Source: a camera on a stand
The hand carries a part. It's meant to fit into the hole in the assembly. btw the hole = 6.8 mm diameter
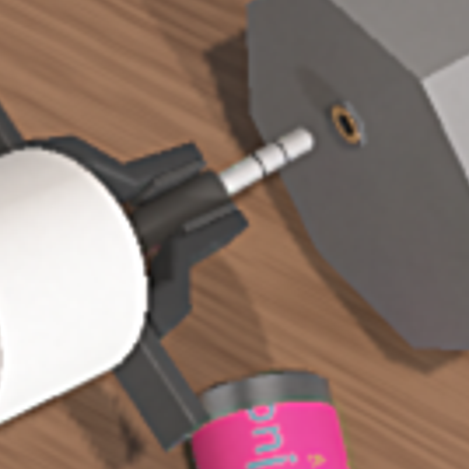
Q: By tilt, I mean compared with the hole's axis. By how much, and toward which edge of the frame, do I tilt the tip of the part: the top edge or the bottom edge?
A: 2° toward the bottom edge
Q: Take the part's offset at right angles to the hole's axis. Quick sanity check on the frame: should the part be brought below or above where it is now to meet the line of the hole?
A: Below
